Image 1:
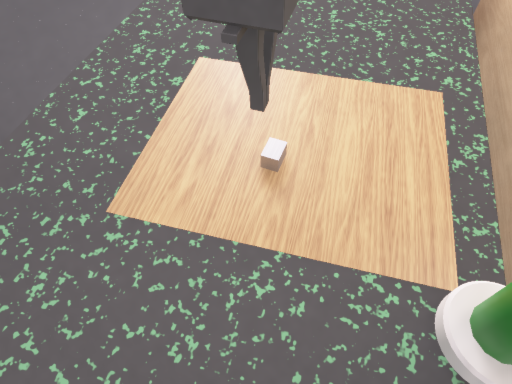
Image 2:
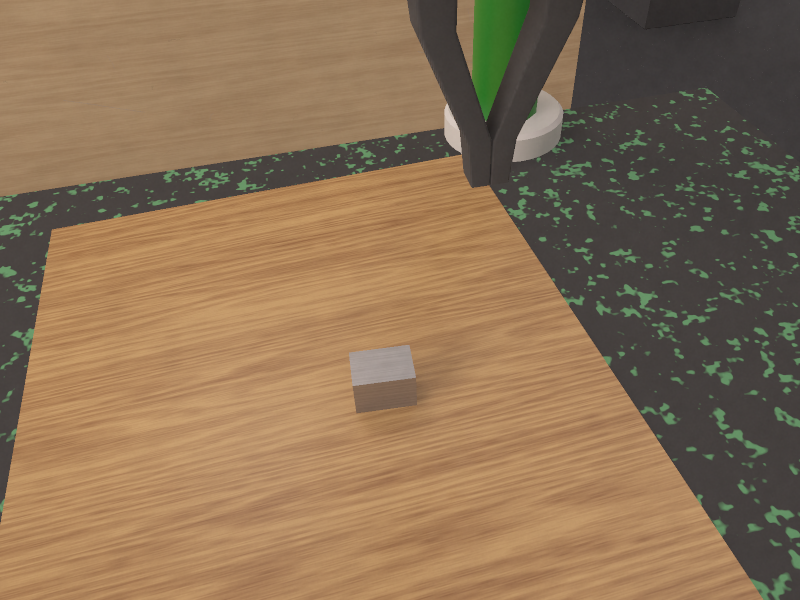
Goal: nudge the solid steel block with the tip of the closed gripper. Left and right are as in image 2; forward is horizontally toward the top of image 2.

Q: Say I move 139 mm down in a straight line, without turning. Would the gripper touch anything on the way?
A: Yes.
